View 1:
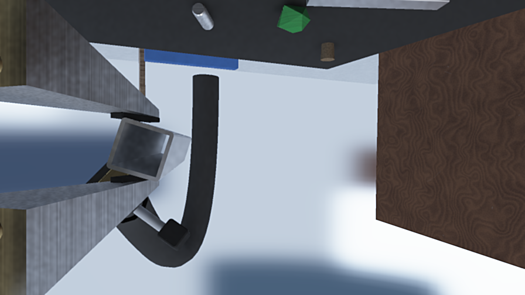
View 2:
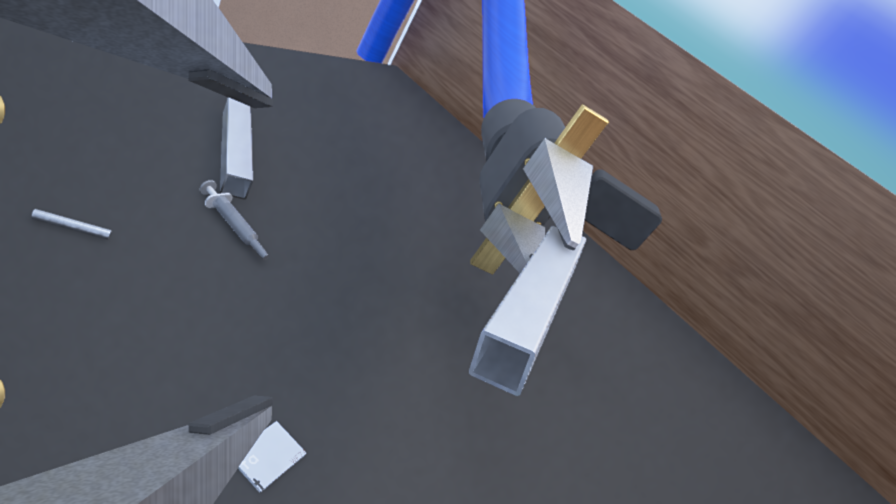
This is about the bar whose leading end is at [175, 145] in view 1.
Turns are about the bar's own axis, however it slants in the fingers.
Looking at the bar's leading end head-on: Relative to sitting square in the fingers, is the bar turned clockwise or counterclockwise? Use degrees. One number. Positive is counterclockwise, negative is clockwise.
+17.5

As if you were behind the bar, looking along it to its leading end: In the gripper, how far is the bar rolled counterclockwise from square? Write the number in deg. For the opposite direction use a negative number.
-17.5

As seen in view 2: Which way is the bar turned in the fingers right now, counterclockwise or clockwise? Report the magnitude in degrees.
17.5° counterclockwise

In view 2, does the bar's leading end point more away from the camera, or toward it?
Toward

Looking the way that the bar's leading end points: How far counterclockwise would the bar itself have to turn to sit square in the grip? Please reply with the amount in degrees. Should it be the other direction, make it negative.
+17.5
